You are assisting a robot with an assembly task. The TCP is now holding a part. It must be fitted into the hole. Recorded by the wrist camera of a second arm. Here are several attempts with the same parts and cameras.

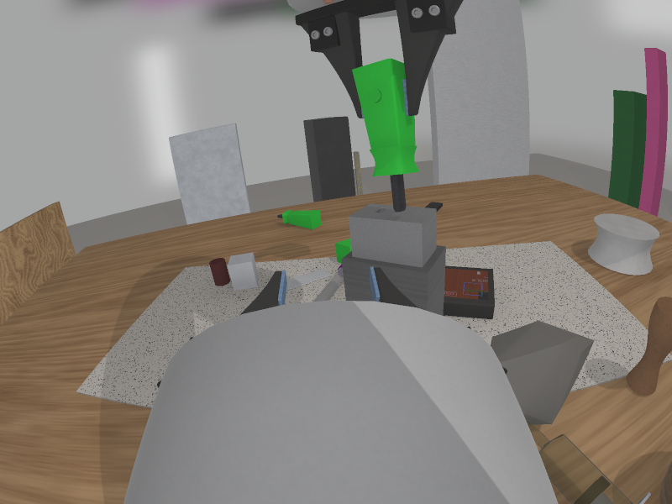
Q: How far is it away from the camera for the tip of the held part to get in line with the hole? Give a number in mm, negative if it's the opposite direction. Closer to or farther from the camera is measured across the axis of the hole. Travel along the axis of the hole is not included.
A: 18.4
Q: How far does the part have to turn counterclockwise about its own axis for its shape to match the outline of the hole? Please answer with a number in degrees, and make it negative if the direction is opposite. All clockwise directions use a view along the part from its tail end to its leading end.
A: 7
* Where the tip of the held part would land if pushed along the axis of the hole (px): [400, 219]
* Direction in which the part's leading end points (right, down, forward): [0.12, 0.96, 0.23]

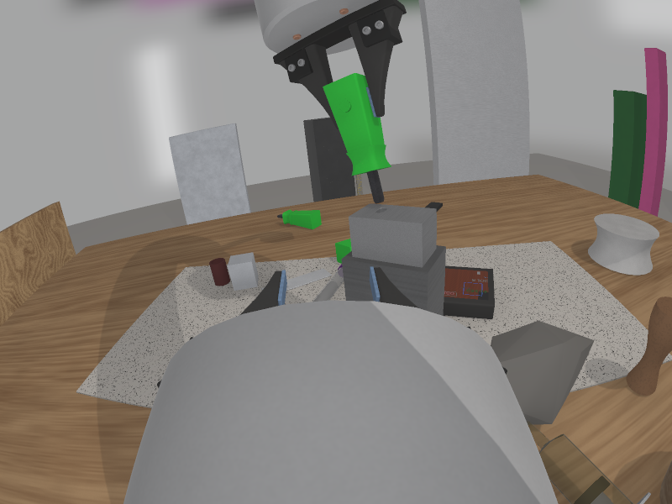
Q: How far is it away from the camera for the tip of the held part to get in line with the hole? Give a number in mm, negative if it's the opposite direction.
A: -6.9
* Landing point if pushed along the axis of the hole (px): [380, 206]
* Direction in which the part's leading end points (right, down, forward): [0.24, 0.95, 0.18]

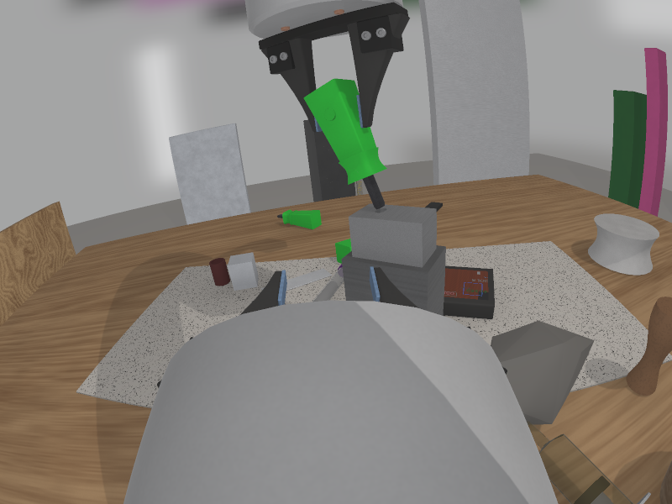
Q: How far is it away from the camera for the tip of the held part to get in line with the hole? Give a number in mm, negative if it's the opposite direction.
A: 0.0
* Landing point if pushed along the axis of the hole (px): [380, 210]
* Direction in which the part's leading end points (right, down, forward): [0.39, 0.91, 0.17]

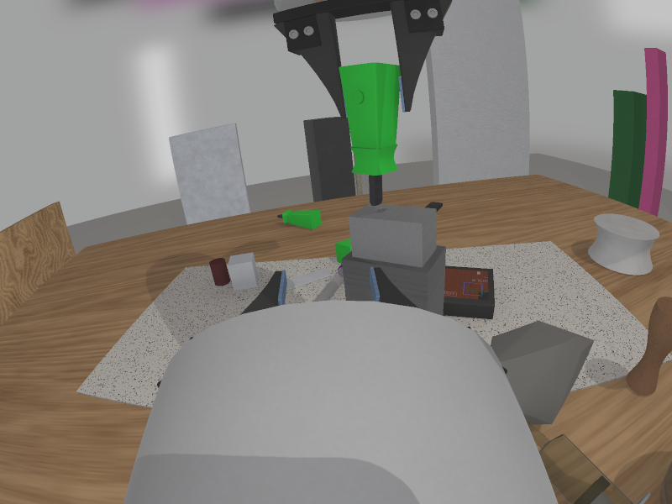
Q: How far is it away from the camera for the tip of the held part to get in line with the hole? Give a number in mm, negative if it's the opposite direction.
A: 5.6
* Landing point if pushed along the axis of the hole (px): [376, 213]
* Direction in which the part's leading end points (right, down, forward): [0.07, 0.90, 0.42]

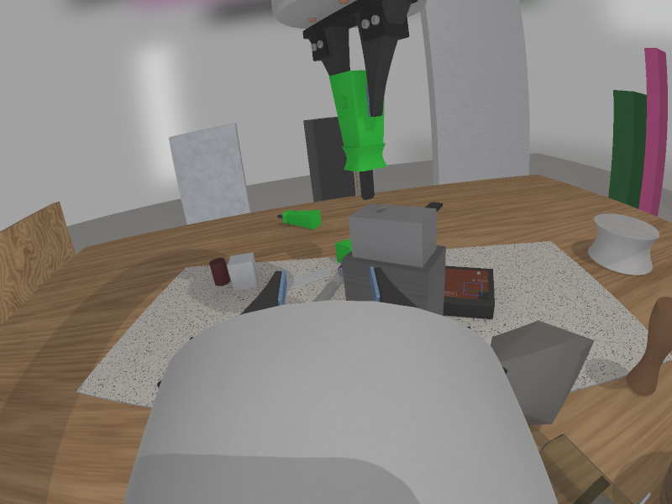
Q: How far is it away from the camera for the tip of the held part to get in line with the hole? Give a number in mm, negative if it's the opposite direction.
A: -11.9
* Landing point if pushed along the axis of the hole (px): [368, 205]
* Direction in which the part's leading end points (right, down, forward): [0.11, 0.91, 0.40]

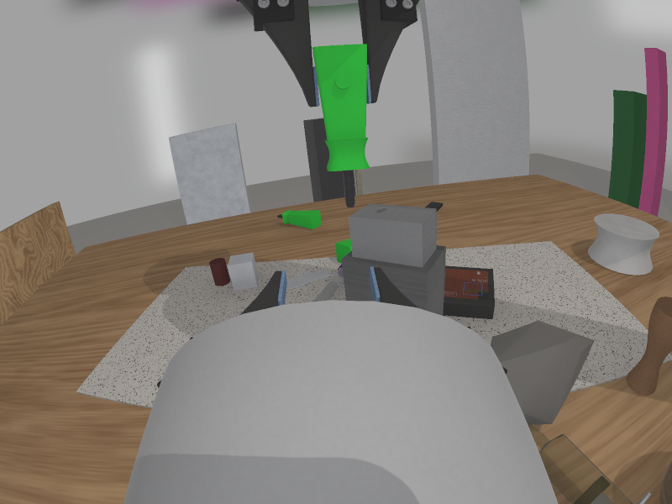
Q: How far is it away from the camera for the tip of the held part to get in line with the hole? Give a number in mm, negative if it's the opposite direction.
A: 26.8
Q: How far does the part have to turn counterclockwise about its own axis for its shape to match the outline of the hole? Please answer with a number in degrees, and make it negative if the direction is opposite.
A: -35
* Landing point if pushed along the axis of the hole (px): [352, 228]
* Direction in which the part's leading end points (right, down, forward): [0.08, 0.92, 0.37]

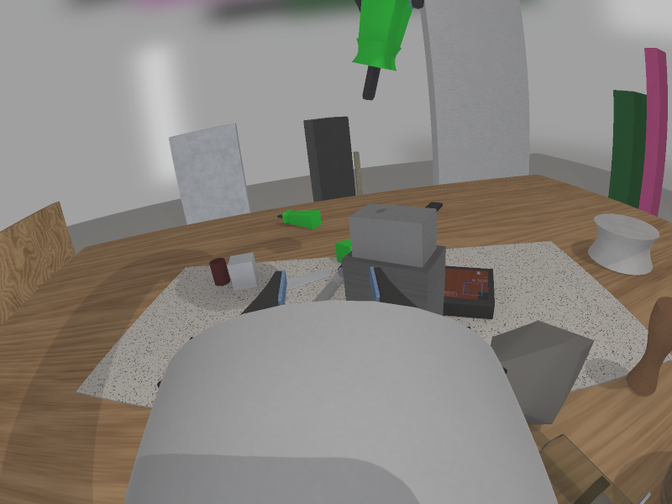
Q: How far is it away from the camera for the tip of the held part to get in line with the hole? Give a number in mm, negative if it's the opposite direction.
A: -5.5
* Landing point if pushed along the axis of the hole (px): [377, 207]
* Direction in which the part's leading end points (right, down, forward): [-0.17, 0.82, 0.54]

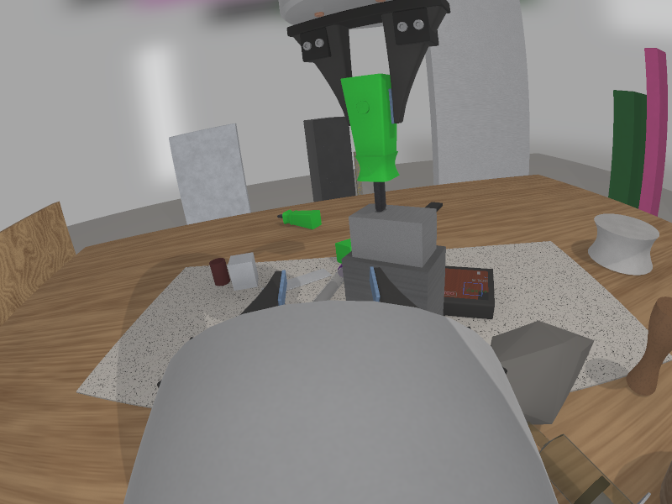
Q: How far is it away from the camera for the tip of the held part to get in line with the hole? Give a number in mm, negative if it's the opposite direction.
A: 0.0
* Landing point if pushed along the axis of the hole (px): [381, 210]
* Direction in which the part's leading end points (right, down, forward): [0.11, 0.91, 0.40]
